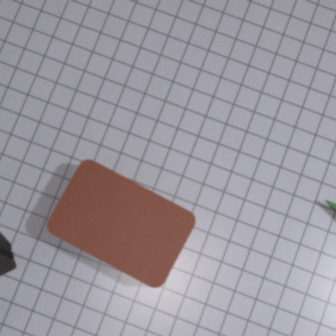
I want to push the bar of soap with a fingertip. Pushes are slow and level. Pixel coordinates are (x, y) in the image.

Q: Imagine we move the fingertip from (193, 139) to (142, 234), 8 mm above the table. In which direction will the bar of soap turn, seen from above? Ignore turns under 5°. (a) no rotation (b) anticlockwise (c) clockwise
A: c
